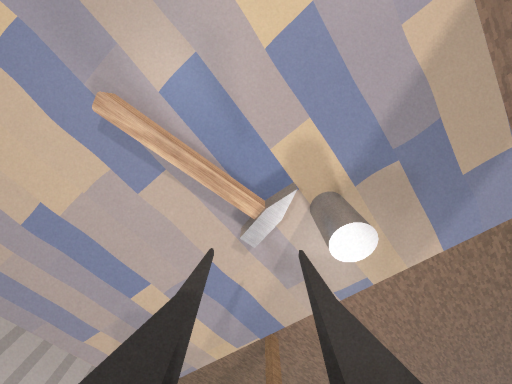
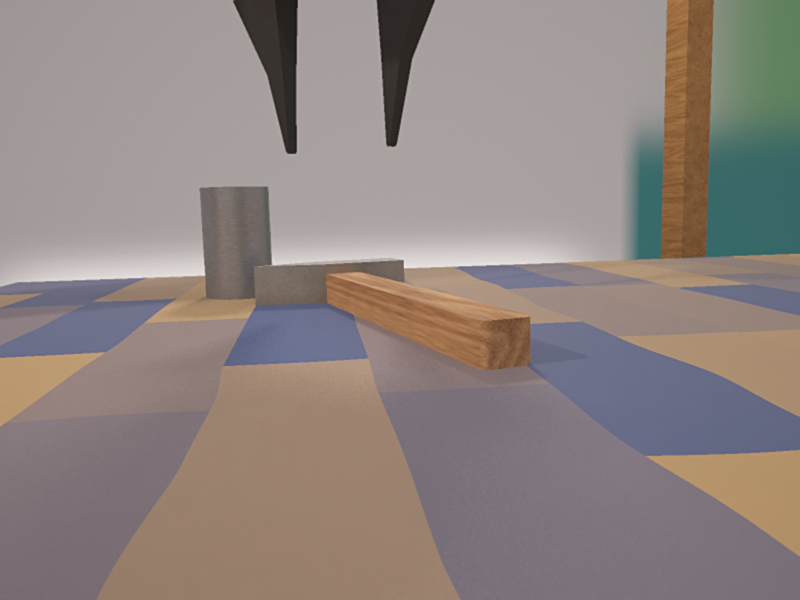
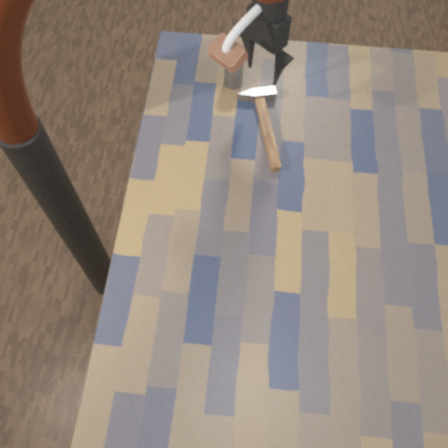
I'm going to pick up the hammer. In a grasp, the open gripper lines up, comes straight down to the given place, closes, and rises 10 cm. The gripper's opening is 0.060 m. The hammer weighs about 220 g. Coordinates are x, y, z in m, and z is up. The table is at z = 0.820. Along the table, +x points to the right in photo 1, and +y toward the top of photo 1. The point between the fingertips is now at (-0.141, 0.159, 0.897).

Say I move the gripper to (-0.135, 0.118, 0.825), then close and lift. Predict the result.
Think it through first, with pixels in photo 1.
Open fingertips: (235, 238) and (288, 239)
Their height above the table: 0.005 m
Way in: clear.
The fingers overlap it by 0.015 m from their tips.
They meet a corner or a slope.
That's too steep for friction to hold.
Answer: It slips out as the fingers close.
